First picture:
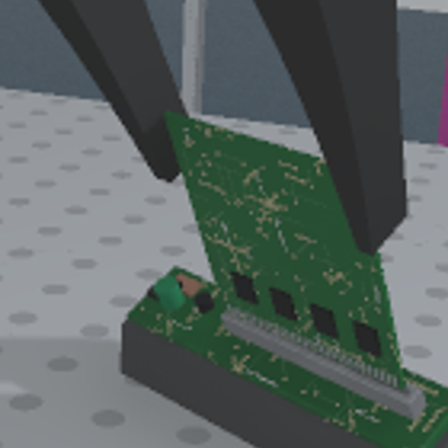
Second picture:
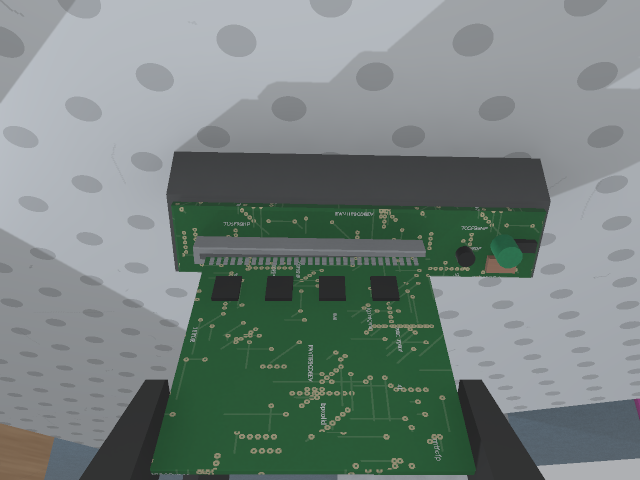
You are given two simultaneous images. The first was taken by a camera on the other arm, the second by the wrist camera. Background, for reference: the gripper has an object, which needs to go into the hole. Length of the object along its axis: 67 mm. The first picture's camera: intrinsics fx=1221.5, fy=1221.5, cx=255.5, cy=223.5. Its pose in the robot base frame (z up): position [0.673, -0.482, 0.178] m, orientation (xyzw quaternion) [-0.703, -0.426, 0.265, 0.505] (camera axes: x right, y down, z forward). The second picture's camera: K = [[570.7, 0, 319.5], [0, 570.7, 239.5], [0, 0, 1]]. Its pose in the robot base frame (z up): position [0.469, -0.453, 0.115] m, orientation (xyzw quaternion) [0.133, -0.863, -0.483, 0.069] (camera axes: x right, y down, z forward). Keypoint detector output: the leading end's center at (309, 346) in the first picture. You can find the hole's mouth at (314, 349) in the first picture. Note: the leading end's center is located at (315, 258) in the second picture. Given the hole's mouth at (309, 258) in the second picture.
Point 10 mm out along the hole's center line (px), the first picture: (304, 325)
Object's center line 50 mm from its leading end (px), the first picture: (271, 197)
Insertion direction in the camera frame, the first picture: [0.29, 0.71, 0.64]
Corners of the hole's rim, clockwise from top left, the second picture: (202, 253), (416, 257), (415, 262), (202, 259)
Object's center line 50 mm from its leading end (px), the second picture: (313, 400)
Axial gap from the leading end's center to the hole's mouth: 0.3 mm
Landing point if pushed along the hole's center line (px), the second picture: (315, 258)
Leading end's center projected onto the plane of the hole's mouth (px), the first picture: (309, 347)
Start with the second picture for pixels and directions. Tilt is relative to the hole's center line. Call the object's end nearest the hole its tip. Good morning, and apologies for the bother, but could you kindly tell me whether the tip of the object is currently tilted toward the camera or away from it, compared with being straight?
Toward
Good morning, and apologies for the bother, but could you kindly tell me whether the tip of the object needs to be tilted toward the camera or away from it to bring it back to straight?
Away
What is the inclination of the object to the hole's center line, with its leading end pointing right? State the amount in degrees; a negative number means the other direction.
0
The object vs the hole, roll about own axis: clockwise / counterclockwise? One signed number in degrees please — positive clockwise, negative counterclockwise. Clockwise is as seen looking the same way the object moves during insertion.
-1
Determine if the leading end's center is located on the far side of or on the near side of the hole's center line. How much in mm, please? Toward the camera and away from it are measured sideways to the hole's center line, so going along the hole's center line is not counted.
Near side, 0.1 mm
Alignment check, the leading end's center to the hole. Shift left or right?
Left
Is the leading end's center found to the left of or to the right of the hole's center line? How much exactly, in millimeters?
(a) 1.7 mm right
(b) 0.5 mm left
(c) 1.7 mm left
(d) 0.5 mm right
a
